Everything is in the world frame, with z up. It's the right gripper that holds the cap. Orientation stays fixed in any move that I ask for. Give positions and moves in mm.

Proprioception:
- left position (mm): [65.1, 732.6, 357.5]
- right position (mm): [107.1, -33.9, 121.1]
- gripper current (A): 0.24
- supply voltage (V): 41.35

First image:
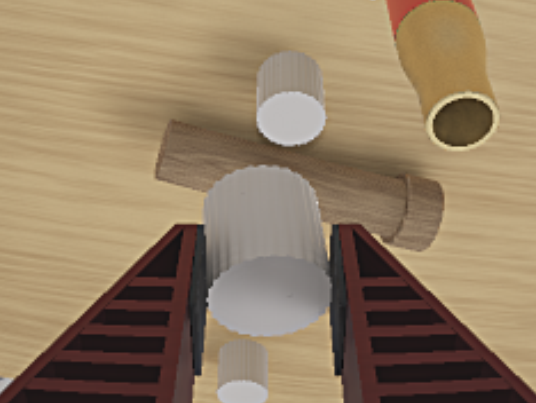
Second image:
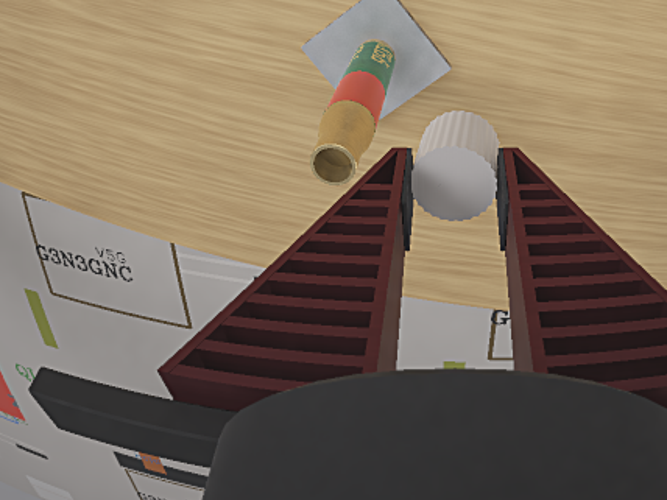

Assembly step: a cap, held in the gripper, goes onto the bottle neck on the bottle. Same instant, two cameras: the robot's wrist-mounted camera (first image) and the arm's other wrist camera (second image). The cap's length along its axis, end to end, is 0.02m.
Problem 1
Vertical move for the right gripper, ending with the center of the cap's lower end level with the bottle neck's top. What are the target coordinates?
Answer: [107.1, -33.9, 112.3]
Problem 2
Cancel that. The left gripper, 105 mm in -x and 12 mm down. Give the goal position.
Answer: [-39.9, 732.6, 345.5]
